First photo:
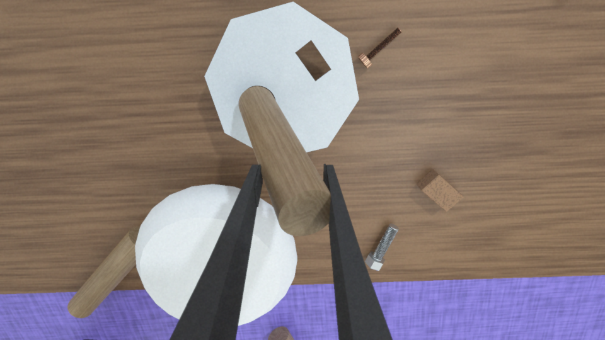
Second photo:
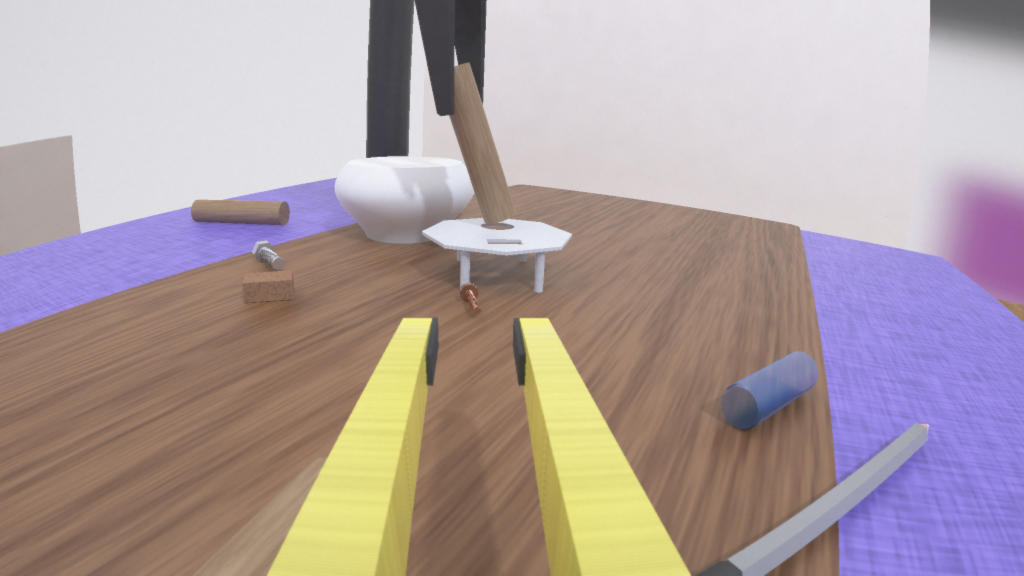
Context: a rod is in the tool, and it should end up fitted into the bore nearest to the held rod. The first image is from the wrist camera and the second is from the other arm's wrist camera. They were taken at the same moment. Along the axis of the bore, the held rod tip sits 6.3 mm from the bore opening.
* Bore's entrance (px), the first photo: (258, 103)
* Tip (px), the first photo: (256, 103)
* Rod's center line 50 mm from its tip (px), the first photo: (277, 148)
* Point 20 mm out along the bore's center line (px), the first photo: (253, 111)
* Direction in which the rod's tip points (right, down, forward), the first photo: [-0.29, -0.55, 0.78]
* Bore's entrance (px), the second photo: (497, 226)
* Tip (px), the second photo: (499, 216)
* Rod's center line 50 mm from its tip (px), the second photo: (475, 139)
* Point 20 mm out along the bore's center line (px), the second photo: (498, 193)
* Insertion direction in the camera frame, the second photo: [-0.05, 0.95, 0.32]
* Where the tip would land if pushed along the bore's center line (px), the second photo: (499, 226)
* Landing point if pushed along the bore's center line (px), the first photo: (258, 101)
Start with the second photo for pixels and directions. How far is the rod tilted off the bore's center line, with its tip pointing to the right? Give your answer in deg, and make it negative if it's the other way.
19
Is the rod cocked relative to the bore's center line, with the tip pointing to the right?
Yes
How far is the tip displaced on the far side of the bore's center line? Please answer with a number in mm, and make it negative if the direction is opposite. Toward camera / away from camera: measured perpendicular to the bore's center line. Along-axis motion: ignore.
-0.6
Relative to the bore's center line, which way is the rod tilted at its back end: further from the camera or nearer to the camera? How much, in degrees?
Nearer, 9 degrees
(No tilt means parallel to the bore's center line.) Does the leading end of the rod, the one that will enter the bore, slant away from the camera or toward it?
away
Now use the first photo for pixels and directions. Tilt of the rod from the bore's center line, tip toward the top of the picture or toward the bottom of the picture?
Up
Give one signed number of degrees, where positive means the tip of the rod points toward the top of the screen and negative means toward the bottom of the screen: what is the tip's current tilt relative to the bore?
12
